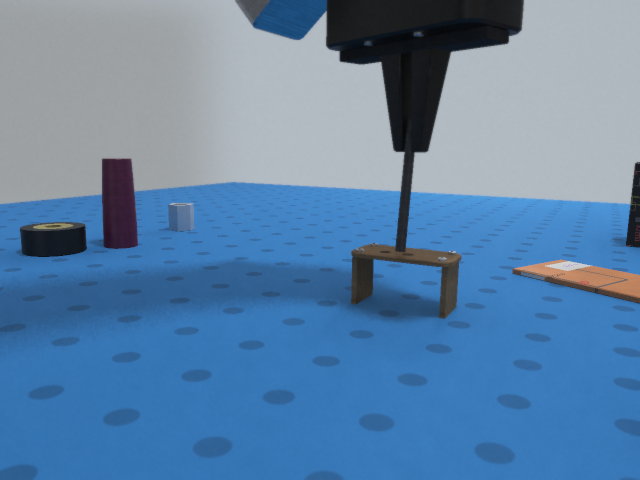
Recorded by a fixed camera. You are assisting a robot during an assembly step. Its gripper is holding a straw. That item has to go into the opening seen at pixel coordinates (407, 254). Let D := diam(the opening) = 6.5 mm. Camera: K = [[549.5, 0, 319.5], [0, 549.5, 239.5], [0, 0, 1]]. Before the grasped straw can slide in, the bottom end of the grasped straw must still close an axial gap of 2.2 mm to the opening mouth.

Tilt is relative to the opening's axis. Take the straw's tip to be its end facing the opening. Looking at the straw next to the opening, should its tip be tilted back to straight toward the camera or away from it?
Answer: Its tip should be tilted back away from the camera.

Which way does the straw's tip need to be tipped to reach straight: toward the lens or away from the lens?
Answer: Away from the lens, by 12°.

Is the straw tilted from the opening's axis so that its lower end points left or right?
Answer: left

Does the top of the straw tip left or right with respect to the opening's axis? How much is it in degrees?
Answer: right, 3°

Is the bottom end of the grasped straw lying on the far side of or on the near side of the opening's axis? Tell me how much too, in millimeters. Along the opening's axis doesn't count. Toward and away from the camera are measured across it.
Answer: Can't tell exactly from this view: somewhere between 12.0 mm to the near side and 0.0 mm. A closer look or another angle would help.
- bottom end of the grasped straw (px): (400, 251)
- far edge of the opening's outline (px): (407, 253)
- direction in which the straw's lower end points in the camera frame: [-0.10, 0.99, -0.03]
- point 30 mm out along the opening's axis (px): (410, 199)
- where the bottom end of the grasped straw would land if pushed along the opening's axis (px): (400, 255)
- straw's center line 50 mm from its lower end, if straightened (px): (404, 157)
